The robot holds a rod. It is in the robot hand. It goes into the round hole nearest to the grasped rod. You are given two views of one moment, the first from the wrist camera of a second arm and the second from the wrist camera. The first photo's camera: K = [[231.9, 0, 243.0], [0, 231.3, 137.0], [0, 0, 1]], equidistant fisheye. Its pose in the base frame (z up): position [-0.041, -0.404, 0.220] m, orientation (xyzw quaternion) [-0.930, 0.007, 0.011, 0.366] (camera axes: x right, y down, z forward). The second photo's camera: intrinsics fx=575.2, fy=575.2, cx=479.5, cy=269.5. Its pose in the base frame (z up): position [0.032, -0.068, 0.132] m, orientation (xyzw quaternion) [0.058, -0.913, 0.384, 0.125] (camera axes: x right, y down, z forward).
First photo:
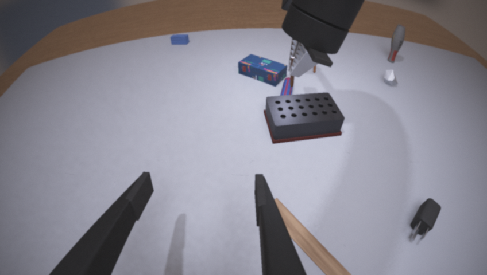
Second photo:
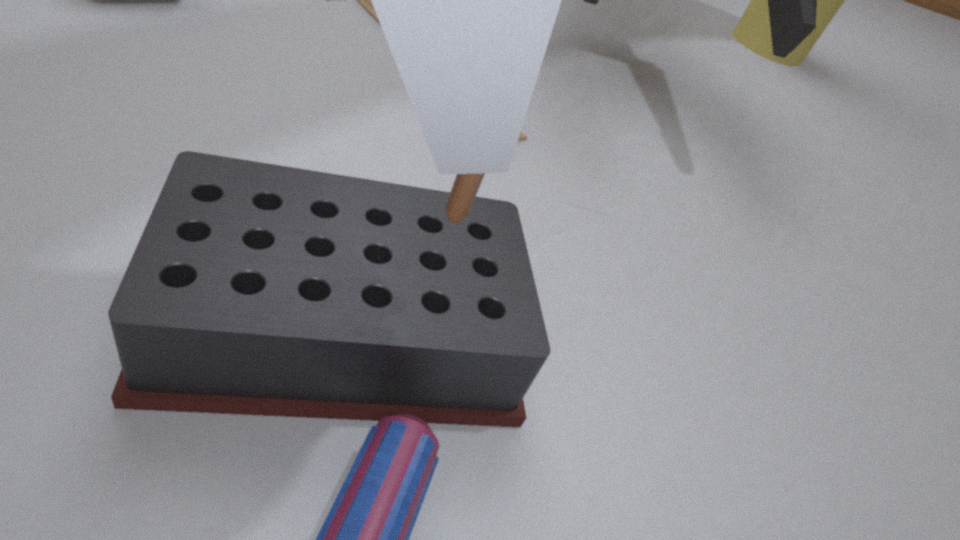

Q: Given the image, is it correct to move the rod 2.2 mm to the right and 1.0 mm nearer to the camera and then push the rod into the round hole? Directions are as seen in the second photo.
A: No. Swing the rod's top 2° to the left and 4° further from the camera, pivoting on its tip. Then make that move, and guide it straight in.
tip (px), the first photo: (291, 86)
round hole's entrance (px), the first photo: (288, 101)
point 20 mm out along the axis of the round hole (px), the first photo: (289, 89)
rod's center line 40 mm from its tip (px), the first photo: (293, 57)
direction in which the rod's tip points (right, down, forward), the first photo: [0.05, 0.74, 0.67]
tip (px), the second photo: (453, 219)
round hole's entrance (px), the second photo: (435, 301)
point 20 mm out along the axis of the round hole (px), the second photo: (456, 242)
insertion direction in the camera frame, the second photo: [-0.27, 0.69, 0.67]
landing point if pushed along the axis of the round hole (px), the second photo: (428, 296)
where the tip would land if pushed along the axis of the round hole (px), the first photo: (289, 102)

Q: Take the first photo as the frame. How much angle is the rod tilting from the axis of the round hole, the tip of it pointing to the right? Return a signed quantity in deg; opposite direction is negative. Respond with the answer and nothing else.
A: 3

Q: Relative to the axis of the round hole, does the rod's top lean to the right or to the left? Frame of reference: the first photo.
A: left
